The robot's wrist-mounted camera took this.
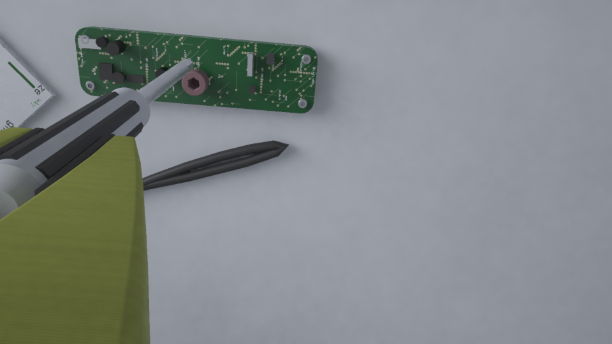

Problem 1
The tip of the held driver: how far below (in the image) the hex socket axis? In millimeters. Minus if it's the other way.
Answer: -14.7
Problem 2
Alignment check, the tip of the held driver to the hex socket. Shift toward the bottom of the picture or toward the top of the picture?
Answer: down
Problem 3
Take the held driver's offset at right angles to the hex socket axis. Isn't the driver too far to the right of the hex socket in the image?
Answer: Yes
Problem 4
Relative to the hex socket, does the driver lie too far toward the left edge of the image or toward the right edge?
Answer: It lies too far toward the right edge.
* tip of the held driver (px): (188, 64)
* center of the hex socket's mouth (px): (193, 84)
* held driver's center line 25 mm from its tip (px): (170, 77)
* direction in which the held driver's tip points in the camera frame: [0.00, -0.40, 0.91]
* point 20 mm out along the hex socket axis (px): (183, 94)
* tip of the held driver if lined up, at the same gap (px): (177, 100)
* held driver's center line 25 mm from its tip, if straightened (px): (170, 77)
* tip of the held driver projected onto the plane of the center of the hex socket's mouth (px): (203, 52)
